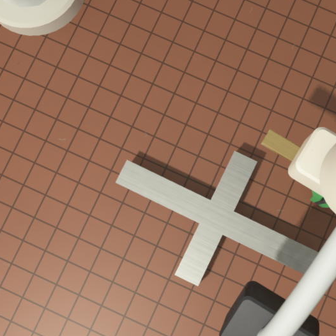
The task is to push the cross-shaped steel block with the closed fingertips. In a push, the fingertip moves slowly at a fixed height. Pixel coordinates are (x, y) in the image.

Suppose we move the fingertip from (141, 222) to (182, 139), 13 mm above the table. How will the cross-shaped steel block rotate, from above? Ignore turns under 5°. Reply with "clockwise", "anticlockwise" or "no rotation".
clockwise
